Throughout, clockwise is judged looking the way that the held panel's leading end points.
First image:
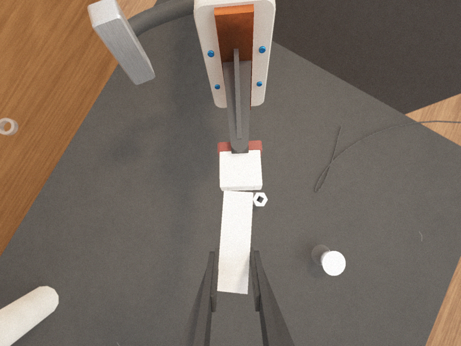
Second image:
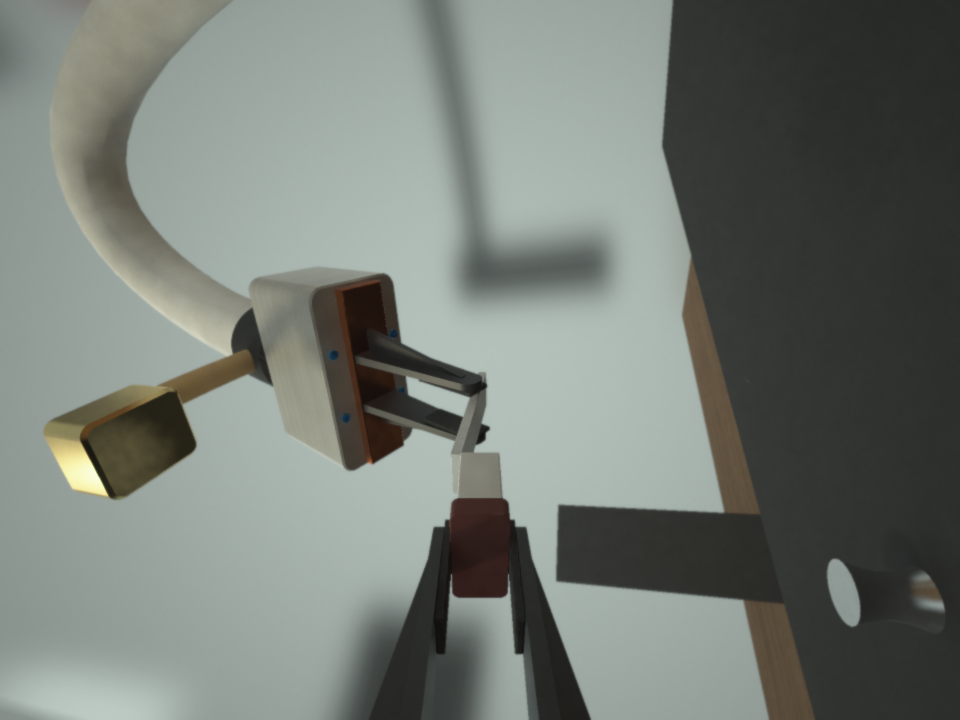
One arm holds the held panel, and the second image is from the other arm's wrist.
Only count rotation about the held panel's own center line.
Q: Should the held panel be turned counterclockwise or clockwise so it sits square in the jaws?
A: clockwise
